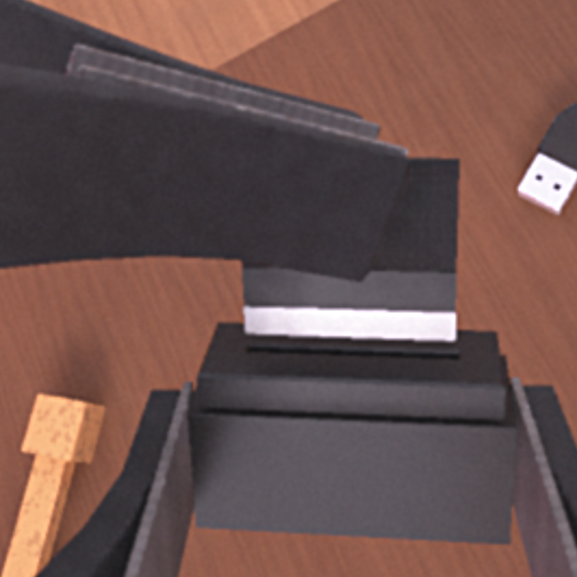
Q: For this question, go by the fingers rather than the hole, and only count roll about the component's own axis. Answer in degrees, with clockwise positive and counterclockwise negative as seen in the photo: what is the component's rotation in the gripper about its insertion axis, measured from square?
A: +25°

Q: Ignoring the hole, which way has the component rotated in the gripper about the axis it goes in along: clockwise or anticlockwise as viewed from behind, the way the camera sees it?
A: clockwise
